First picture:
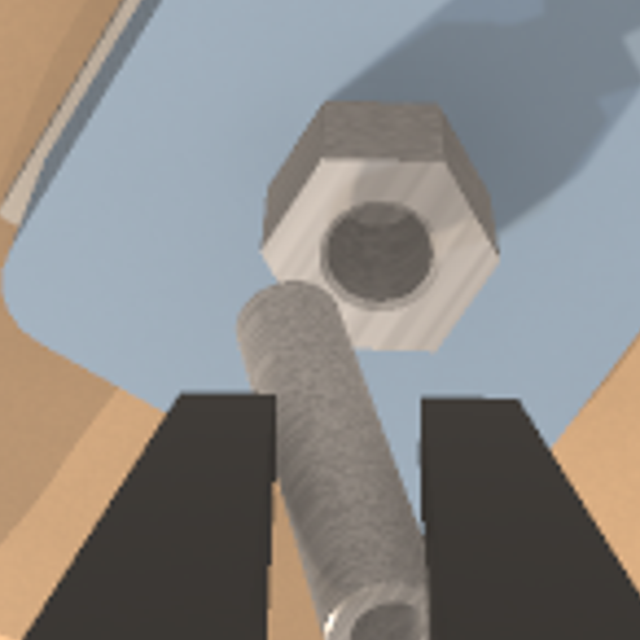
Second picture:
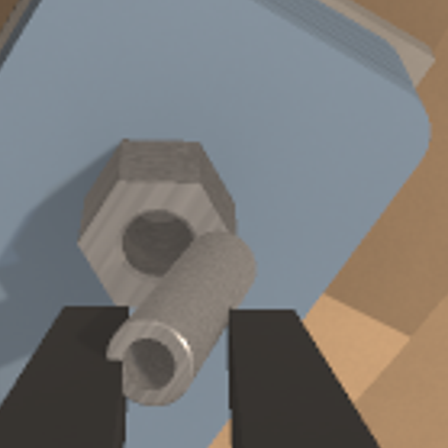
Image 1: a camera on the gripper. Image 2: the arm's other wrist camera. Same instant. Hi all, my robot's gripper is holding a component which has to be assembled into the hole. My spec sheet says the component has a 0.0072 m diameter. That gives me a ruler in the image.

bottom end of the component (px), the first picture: x=287, y=324
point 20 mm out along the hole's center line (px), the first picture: x=383, y=389

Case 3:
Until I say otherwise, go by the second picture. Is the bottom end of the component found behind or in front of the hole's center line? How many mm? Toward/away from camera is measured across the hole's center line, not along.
1.6 mm in front
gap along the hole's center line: 7.8 mm
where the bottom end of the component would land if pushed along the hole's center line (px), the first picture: x=291, y=276
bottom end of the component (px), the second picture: x=220, y=266

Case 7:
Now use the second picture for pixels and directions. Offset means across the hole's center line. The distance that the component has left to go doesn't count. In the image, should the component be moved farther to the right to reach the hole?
No

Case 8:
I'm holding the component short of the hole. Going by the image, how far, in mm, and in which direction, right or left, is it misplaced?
6.3 mm, right
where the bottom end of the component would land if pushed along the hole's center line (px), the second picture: x=218, y=233

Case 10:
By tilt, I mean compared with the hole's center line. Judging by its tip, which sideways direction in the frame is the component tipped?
Right
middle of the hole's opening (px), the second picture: x=157, y=246
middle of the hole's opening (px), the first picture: x=379, y=256

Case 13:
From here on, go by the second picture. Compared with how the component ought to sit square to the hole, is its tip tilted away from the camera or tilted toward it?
Away from the camera

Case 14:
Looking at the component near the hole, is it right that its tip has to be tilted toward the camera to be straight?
Yes
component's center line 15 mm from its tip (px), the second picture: x=187, y=311
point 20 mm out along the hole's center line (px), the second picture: x=154, y=340
